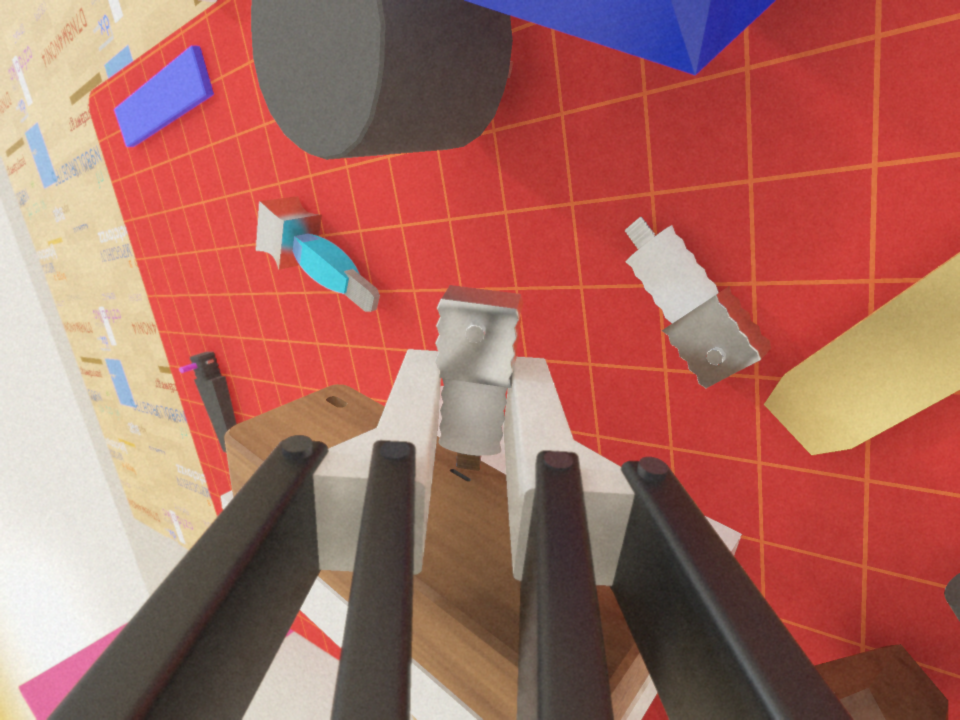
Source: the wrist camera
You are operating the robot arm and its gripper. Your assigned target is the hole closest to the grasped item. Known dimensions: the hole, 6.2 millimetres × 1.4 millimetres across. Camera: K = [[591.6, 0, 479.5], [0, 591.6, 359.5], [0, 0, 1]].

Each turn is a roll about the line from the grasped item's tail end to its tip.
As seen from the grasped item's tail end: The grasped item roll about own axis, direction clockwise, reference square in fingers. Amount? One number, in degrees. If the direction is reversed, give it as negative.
9

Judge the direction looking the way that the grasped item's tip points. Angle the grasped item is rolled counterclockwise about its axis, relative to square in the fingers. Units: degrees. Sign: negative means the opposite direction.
-9
